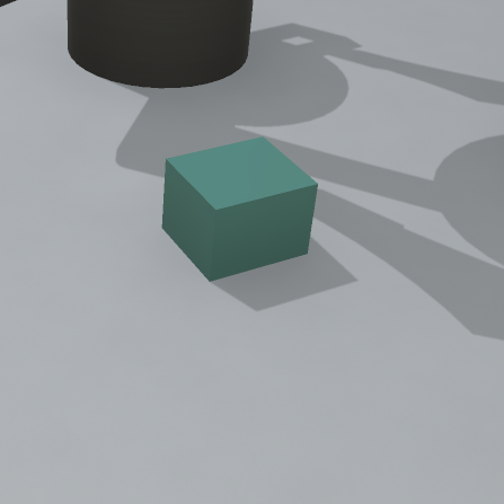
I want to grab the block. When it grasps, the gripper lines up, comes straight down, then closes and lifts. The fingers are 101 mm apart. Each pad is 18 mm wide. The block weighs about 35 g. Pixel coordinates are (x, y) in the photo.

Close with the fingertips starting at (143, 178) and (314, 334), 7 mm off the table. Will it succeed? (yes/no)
yes
